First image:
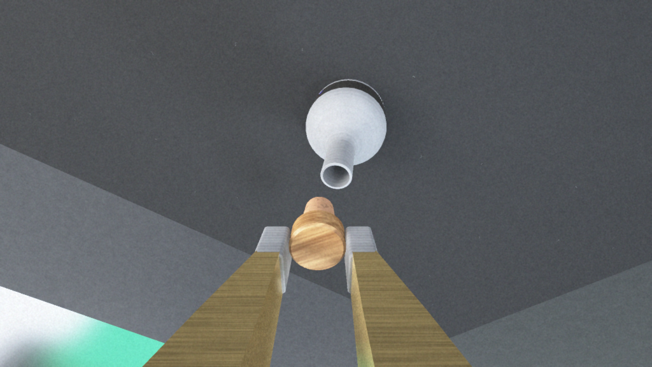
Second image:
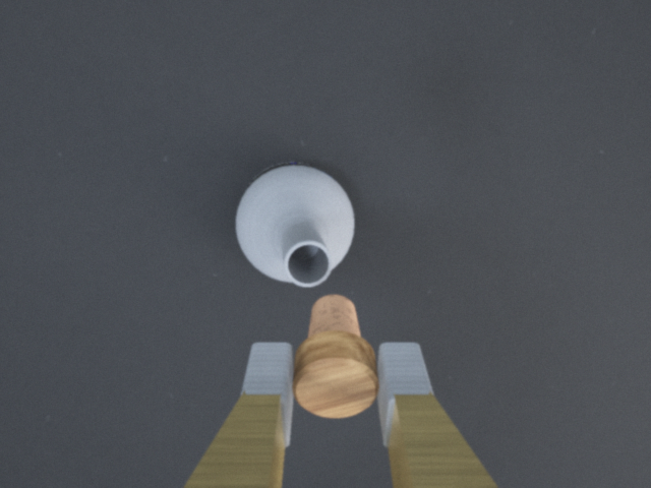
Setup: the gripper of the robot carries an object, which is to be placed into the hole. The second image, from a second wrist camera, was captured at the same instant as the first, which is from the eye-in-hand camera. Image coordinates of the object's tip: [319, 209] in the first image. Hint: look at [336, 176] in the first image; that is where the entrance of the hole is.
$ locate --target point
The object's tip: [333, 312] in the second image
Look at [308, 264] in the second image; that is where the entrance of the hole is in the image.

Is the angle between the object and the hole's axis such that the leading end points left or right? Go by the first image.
Left
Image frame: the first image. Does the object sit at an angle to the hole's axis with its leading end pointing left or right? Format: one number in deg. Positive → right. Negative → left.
-6
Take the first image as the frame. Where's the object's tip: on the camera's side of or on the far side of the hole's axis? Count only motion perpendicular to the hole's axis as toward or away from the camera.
Camera's side
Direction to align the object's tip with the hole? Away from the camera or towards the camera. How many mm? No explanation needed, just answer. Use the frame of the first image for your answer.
Away, 3 mm
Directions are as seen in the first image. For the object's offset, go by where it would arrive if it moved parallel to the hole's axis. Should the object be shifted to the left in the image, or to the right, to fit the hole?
It should be shifted to the right.
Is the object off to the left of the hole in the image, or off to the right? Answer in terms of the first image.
It's off to the left.
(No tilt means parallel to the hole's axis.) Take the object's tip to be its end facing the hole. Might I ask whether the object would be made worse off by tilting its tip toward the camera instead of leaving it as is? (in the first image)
No
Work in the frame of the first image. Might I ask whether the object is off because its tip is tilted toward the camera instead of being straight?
No
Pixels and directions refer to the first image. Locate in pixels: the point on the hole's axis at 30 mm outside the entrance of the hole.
[329, 212]
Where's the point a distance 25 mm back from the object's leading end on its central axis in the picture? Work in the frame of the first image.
[317, 242]
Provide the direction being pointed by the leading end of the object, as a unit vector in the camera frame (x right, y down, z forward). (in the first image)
[0.00, -0.38, 0.92]
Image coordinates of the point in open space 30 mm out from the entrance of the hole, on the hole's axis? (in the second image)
[318, 296]
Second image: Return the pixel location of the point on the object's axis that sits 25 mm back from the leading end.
[335, 378]
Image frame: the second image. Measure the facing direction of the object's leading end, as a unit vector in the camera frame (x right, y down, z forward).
[0.00, -0.50, 0.87]
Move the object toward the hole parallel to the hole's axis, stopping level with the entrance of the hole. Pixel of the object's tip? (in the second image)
[319, 274]
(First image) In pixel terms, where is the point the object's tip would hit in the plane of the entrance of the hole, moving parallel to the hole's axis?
[328, 170]
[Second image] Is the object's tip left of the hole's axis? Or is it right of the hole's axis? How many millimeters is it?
Right, 3 mm
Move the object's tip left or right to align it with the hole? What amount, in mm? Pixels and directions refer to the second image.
Left, 3 mm
